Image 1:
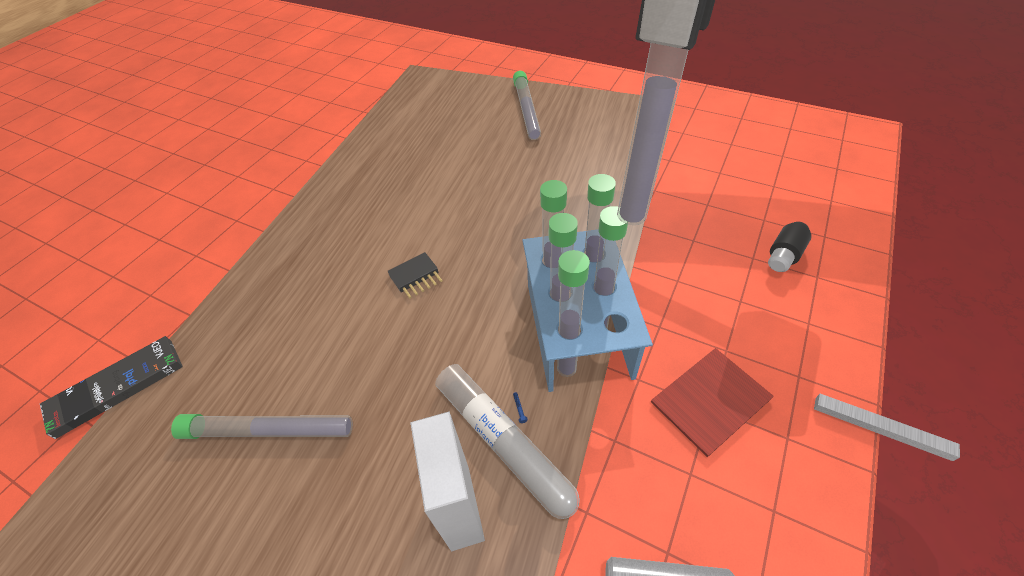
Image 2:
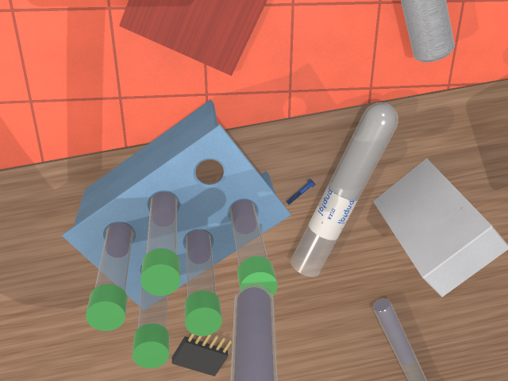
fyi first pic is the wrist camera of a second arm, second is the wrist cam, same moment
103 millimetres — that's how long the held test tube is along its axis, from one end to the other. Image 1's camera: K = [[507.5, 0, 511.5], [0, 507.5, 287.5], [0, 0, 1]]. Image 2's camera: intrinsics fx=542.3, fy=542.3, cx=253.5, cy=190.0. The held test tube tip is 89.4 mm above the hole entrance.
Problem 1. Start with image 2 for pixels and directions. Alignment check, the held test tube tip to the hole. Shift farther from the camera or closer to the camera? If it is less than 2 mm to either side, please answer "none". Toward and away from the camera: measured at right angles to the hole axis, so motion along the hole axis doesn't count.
none

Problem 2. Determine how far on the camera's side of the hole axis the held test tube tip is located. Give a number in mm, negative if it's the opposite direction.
-1.1

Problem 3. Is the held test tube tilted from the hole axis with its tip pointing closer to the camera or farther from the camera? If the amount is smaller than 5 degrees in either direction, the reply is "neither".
neither

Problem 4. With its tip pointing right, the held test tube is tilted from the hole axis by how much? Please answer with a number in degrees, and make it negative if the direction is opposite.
+7
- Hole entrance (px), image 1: (615, 322)
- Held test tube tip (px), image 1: (631, 217)
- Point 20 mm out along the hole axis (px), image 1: (619, 300)
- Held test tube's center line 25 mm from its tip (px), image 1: (642, 165)
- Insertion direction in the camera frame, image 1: [0.05, 0.62, 0.78]
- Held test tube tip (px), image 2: (254, 297)
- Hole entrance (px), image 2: (209, 173)
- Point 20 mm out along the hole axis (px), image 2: (212, 194)
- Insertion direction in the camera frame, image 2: [-0.12, -0.47, 0.87]
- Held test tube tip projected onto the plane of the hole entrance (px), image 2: (229, 172)
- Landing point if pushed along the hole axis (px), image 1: (609, 334)

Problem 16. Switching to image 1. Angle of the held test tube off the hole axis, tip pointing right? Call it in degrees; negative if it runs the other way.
-2

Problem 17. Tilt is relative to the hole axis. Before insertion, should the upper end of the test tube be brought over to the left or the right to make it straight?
left
